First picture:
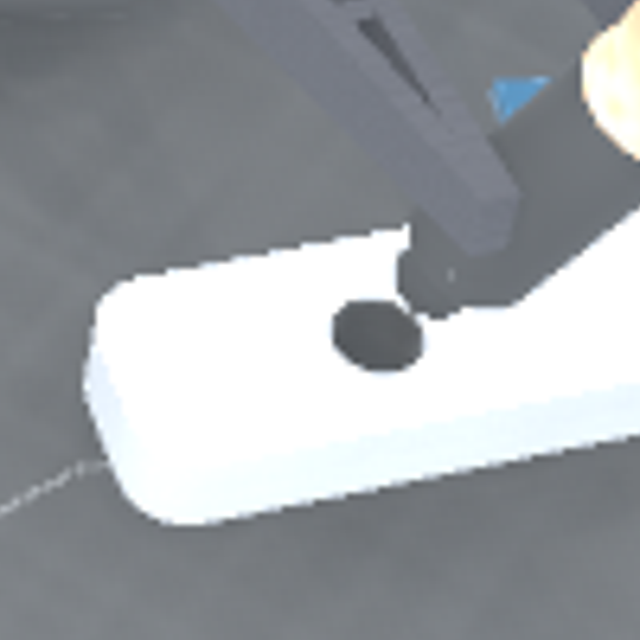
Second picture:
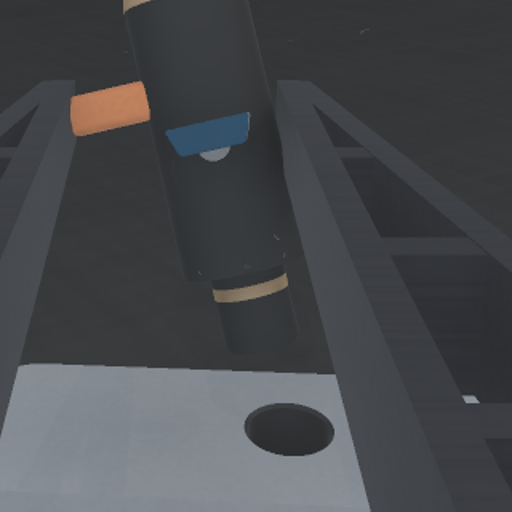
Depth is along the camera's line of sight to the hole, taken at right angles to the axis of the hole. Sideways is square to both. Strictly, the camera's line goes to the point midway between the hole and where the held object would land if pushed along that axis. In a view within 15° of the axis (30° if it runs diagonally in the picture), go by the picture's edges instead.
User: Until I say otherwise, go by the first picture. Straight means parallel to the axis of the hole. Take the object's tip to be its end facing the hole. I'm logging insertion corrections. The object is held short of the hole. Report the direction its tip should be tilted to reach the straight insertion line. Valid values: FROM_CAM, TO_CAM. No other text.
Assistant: TO_CAM

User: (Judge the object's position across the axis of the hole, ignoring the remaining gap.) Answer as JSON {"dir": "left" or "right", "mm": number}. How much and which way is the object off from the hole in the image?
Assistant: {"dir": "right", "mm": 3.6}

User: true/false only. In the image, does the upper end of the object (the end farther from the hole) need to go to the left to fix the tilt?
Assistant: true

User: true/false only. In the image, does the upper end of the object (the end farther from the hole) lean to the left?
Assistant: false

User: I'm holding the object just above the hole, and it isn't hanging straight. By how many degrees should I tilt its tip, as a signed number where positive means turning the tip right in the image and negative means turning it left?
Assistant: 20°
